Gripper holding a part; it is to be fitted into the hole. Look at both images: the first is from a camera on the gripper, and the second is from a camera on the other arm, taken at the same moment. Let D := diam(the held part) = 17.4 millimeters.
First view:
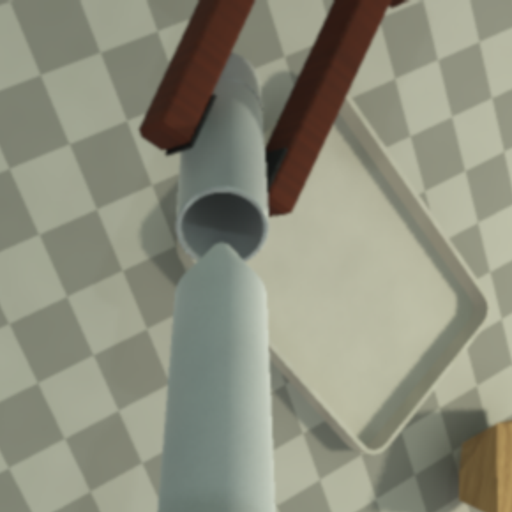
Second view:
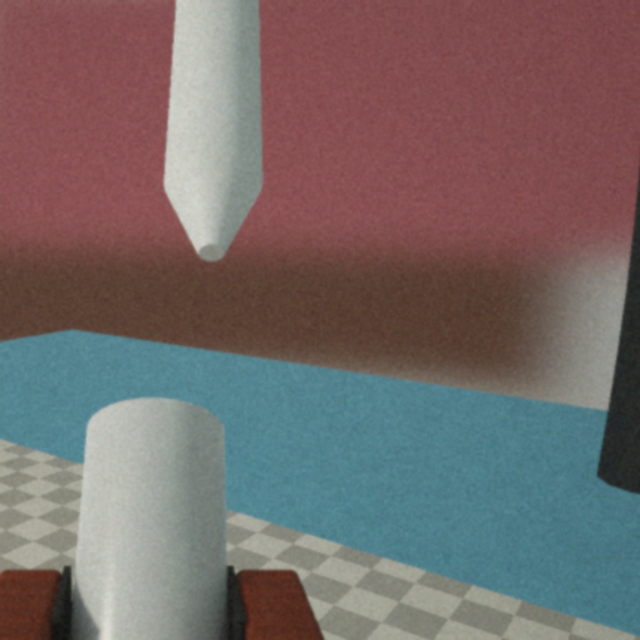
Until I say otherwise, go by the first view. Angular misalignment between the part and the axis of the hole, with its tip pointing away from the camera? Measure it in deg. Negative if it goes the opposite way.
2
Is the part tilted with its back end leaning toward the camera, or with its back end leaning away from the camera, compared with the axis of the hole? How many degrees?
toward, 2°
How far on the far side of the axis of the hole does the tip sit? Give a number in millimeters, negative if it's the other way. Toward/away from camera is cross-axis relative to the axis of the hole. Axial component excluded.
-13.5
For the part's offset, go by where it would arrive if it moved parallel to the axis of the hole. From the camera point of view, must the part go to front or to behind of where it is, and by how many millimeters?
To behind, 13.5 mm
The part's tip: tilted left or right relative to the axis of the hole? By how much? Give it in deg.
right, 1°
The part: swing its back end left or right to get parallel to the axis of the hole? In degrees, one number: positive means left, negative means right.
-1
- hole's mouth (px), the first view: (222, 229)
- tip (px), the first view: (221, 252)
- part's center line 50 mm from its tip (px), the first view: (218, 427)
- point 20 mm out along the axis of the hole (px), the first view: (222, 281)
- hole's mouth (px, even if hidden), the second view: (155, 430)
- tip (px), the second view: (211, 252)
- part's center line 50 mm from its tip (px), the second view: (216, 57)
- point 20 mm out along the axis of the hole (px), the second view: (159, 328)
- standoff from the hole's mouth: 28.2 mm
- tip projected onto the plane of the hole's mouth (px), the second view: (212, 399)
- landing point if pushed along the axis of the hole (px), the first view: (221, 177)
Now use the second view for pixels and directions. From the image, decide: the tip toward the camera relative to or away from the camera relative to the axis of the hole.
toward
